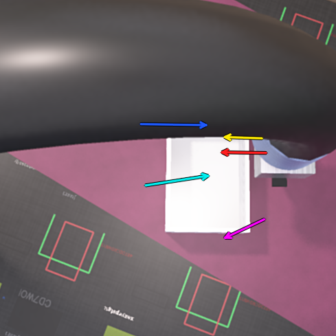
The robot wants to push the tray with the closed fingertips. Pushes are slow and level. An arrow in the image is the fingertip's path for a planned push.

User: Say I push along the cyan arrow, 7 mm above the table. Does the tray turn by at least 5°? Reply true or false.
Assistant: false

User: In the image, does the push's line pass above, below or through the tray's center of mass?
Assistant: Through it

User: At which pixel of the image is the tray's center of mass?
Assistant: [205, 174]

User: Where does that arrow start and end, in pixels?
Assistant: From [145, 185] to [207, 175]
